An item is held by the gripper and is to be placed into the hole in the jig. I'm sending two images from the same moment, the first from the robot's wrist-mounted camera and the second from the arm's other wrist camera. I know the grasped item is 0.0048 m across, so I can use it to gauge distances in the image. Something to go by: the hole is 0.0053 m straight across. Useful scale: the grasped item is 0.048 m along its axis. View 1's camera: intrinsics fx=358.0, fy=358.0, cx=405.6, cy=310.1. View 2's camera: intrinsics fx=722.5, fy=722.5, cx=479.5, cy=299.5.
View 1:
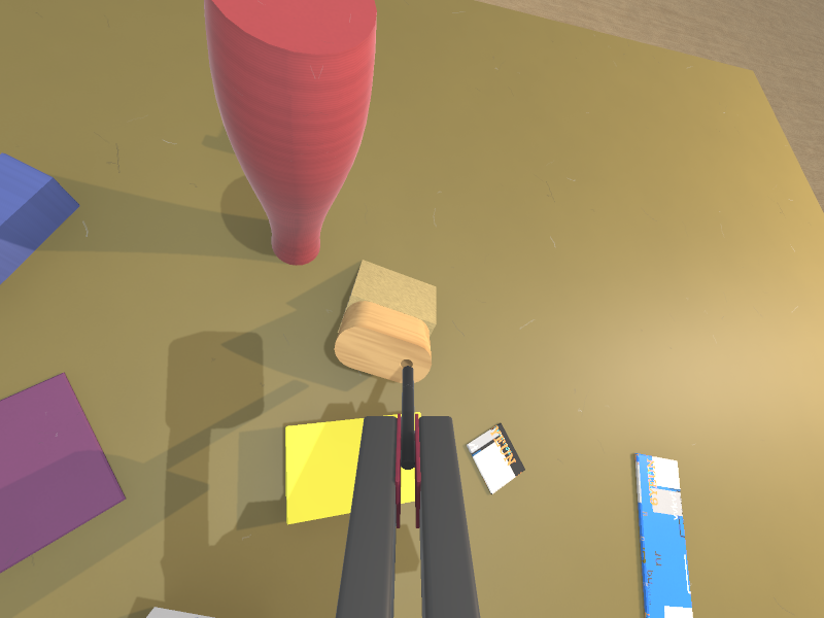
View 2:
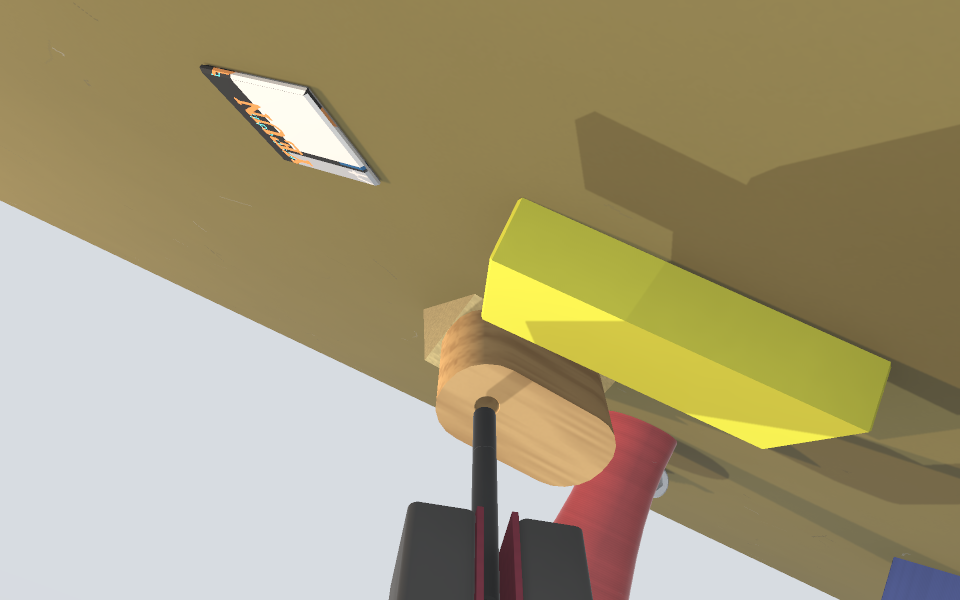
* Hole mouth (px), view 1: [406, 364]
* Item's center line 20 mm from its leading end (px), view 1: [408, 402]
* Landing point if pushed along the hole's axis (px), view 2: [484, 405]
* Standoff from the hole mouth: 3.3 mm
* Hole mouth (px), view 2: [487, 406]
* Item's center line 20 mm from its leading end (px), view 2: [484, 481]
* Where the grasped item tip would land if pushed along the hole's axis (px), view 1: [408, 364]
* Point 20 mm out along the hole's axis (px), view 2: [487, 470]
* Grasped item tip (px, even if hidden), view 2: [484, 414]
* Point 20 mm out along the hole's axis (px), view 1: [406, 396]

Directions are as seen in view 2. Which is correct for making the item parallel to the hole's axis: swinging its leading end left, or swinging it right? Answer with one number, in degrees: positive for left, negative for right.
0
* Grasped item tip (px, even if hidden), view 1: [408, 369]

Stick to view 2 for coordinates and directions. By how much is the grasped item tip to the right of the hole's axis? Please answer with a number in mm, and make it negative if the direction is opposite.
-0.6

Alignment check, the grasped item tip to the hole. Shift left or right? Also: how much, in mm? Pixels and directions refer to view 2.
0.6 mm right

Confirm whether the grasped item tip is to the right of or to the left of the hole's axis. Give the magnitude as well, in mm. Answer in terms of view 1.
0.6 mm right

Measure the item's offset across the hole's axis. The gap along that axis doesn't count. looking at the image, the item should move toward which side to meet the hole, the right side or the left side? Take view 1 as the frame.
the left side
